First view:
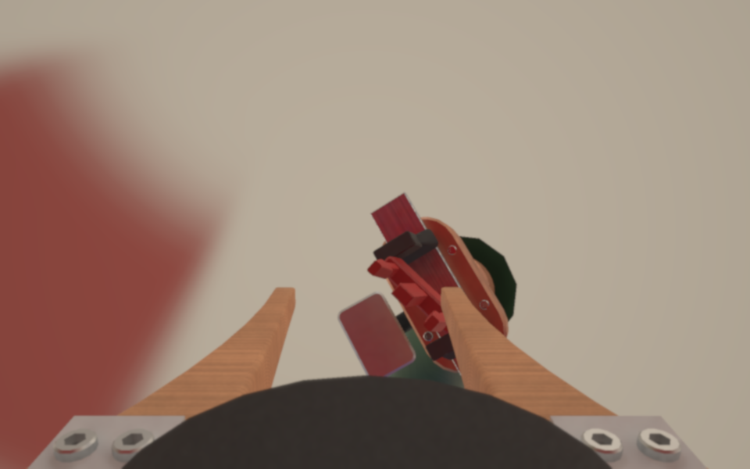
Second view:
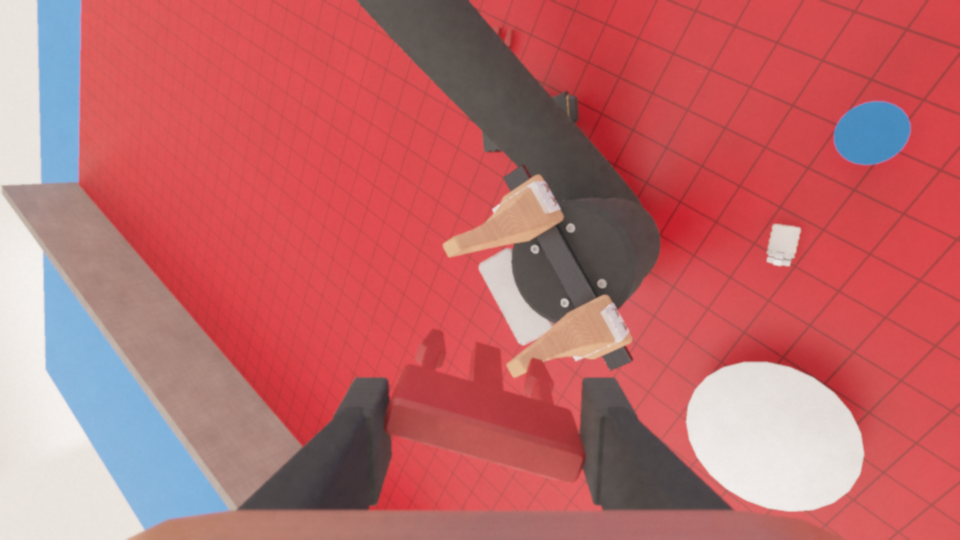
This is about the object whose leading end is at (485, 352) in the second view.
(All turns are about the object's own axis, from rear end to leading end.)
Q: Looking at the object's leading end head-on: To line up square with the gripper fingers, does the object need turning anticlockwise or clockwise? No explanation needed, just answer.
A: Clockwise
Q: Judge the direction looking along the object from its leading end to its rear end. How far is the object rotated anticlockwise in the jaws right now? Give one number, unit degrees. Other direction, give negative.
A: 17.2
